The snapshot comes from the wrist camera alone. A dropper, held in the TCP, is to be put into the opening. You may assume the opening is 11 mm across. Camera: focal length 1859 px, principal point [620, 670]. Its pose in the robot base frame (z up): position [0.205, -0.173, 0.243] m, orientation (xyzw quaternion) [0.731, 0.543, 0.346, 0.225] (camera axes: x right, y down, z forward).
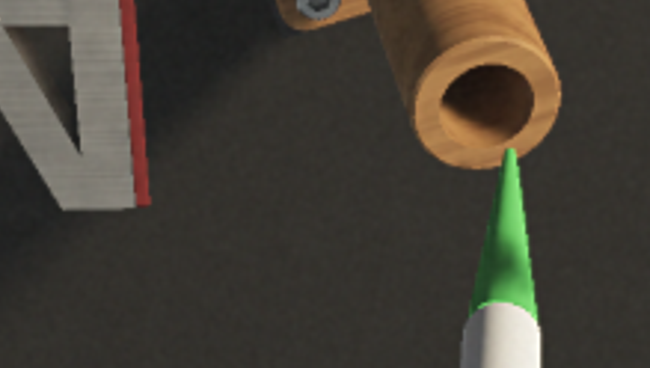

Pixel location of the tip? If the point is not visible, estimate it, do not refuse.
[509, 154]

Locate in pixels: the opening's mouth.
[486, 106]

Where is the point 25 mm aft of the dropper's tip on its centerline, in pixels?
[505, 238]

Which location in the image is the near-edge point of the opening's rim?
[471, 68]

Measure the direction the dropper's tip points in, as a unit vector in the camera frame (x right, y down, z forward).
[-0.03, -0.57, 0.82]

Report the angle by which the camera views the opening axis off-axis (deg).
37 degrees

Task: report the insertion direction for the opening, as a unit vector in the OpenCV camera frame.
[-0.28, -0.76, 0.59]

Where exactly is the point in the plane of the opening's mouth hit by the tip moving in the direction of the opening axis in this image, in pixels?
[501, 135]

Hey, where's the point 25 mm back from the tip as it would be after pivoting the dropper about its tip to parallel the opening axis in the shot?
[567, 296]

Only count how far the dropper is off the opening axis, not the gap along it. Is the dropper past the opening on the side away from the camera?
Yes

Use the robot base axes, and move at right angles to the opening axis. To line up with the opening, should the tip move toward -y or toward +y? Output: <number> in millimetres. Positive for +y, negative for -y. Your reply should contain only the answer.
-0.9

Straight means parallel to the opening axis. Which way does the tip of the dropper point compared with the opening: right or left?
Right

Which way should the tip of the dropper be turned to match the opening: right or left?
Left

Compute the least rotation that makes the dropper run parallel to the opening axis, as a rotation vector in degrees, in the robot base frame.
[-11, 19, 1]

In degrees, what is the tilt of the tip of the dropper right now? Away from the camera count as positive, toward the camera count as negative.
+21°

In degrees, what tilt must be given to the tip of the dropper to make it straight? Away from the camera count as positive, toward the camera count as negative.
-21°
